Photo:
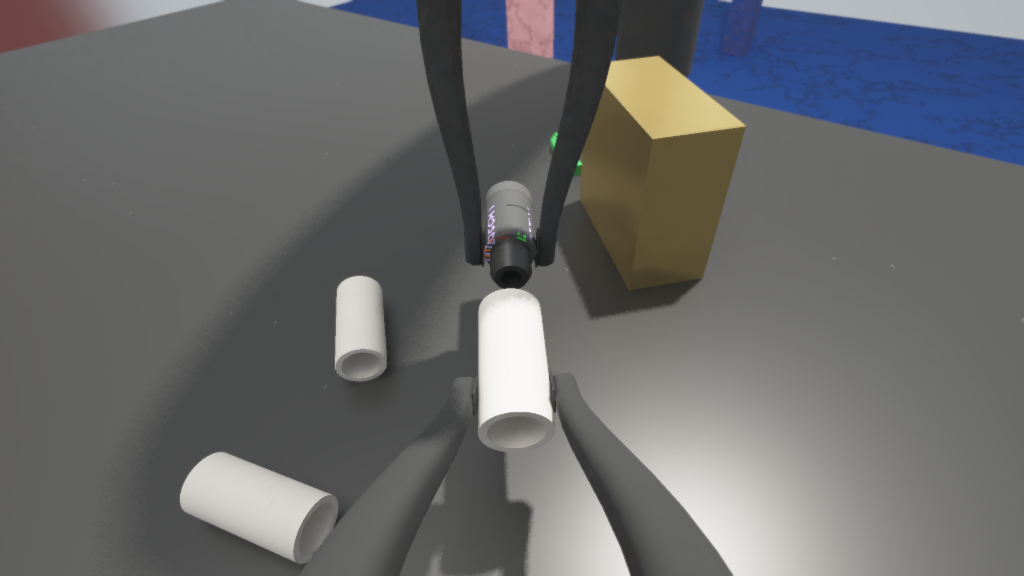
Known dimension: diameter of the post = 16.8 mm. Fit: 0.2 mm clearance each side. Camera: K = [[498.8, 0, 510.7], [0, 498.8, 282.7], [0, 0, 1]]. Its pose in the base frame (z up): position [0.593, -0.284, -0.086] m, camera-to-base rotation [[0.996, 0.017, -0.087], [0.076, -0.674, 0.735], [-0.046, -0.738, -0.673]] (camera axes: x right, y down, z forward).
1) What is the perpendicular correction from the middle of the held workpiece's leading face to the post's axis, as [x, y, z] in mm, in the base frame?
[0.9, 0.1, -2.2]

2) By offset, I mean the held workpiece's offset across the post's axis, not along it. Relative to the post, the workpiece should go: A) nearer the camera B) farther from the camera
B

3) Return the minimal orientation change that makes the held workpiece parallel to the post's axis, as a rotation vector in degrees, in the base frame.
[0, 0, -1]

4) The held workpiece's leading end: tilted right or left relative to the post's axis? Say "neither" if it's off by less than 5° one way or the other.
neither

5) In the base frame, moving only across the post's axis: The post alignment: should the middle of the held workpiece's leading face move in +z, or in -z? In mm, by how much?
-z, 2.2 mm

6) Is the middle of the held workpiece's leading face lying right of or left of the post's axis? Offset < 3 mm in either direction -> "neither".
neither

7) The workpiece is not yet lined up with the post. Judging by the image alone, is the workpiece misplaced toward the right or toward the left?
Toward the left
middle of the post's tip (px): (511, 278)
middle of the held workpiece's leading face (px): (509, 310)
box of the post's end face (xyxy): [494, 265, 527, 290]
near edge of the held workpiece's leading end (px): (508, 287)
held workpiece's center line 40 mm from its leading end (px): (515, 406)
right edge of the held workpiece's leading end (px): (540, 308)
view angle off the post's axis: 42°
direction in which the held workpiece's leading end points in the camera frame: [-0.04, -0.68, 0.73]
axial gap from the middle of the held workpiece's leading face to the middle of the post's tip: 19.5 mm
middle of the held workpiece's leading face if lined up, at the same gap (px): (512, 314)
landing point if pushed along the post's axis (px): (508, 274)
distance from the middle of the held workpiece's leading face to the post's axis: 2.4 mm
